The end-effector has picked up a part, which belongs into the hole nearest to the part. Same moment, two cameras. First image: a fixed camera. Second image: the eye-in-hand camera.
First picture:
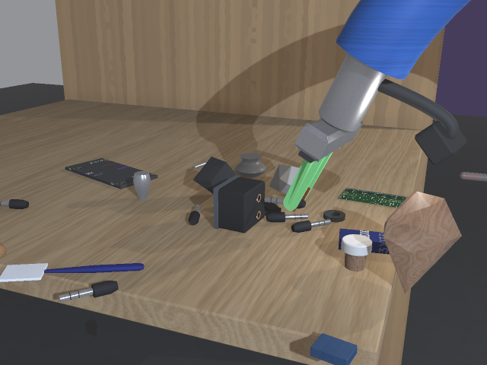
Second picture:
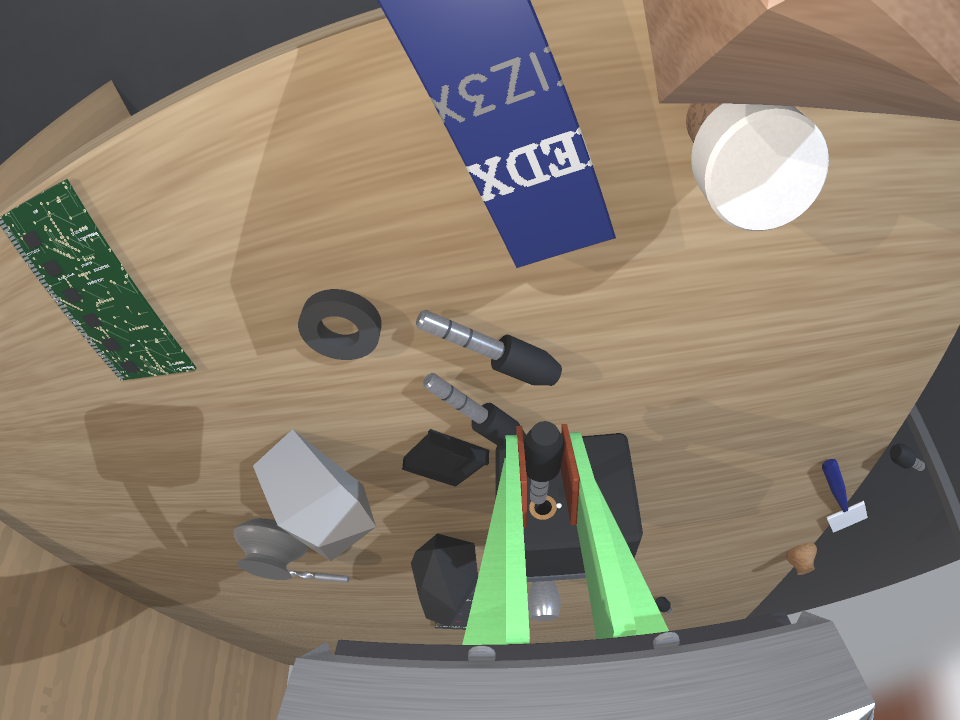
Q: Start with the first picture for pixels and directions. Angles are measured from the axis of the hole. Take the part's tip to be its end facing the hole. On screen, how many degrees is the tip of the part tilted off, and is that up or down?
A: 3.0°, down

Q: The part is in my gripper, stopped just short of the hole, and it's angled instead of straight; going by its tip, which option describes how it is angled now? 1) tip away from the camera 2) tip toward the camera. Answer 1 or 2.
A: 1

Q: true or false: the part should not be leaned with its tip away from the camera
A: true

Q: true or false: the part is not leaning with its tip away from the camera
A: false

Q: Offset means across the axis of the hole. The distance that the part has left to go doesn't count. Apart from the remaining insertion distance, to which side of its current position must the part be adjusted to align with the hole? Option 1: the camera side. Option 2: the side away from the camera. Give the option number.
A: 1
